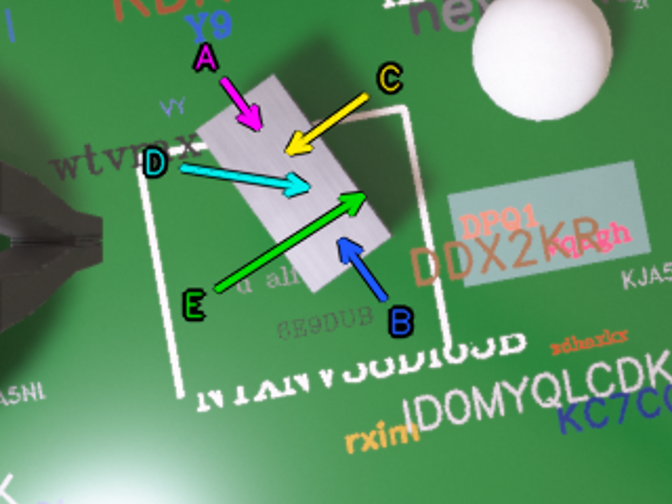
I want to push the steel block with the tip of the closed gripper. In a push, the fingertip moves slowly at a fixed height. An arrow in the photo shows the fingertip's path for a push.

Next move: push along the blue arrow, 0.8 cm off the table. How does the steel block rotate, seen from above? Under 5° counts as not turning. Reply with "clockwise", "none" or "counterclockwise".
none
